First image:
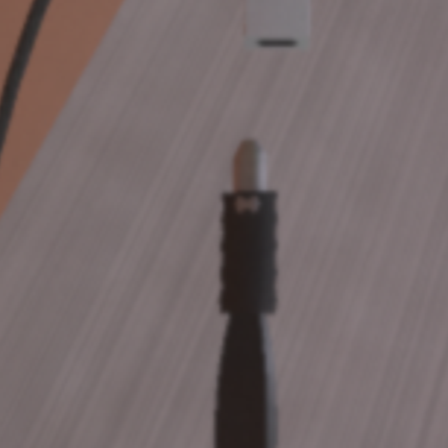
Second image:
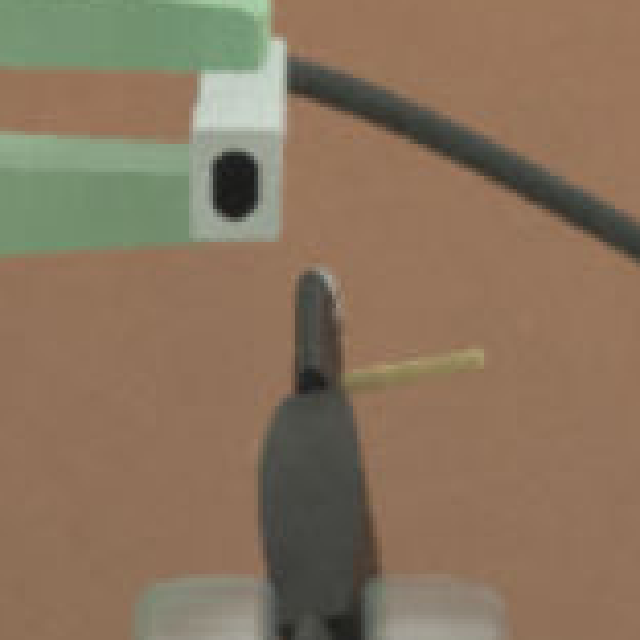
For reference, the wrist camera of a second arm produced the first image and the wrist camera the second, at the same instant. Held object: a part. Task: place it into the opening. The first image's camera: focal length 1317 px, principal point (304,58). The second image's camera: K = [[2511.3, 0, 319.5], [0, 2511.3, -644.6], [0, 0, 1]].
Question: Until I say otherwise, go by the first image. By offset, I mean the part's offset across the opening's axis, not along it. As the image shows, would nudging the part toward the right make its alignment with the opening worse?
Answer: No
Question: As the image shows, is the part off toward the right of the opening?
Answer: No
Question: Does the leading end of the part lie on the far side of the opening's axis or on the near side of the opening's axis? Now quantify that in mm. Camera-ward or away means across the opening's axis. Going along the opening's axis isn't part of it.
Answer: Far side, 6 mm
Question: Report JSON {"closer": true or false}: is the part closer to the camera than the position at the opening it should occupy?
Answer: {"closer": false}
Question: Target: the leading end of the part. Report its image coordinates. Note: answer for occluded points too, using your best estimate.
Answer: (250,140)
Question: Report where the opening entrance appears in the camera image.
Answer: (276,43)
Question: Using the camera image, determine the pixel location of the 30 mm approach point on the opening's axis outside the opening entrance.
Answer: (274,303)
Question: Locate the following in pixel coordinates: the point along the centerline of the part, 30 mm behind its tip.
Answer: (246,402)
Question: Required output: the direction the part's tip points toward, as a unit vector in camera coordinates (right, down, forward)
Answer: [0.00, -0.96, 0.28]
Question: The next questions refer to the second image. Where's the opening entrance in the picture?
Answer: (235,185)
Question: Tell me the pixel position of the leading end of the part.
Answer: (319,288)
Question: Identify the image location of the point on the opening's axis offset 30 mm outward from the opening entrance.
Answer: (217,362)
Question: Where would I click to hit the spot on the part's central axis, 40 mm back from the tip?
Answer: (320,599)
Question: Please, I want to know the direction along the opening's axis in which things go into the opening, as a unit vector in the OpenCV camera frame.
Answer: [0.00, 0.00, 1.00]
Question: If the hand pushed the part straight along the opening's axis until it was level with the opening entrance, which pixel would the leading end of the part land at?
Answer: (319,231)
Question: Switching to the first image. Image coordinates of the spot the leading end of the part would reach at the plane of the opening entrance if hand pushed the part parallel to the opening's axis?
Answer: (251,56)
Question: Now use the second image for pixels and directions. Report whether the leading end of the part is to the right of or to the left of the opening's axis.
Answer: Right
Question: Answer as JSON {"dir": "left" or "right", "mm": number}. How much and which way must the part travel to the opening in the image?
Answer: {"dir": "left", "mm": 6}
